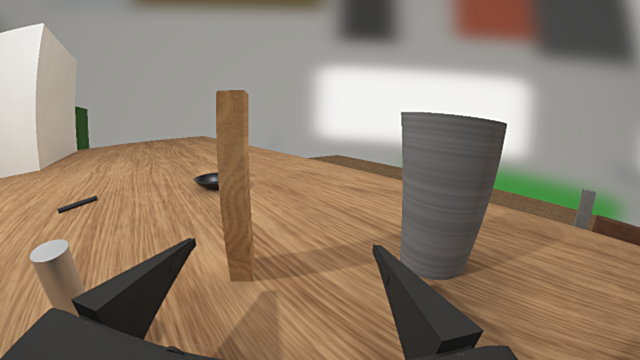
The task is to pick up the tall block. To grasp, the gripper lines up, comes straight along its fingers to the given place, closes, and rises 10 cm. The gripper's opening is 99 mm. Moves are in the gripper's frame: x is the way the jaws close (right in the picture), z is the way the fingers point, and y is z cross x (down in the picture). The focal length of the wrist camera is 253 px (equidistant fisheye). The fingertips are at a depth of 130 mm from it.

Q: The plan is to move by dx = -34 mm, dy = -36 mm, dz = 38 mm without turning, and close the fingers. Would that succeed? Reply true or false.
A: true

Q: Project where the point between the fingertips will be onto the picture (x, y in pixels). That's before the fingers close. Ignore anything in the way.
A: [235, 166]
